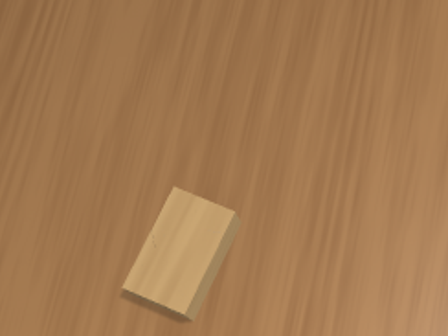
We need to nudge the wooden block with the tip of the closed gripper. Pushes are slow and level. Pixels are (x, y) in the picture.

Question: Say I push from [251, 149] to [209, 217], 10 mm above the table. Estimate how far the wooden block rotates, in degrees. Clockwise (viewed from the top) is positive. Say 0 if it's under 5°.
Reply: 0

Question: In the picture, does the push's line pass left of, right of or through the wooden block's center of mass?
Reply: Through it

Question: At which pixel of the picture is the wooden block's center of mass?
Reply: [183, 254]

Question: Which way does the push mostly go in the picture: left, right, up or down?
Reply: down
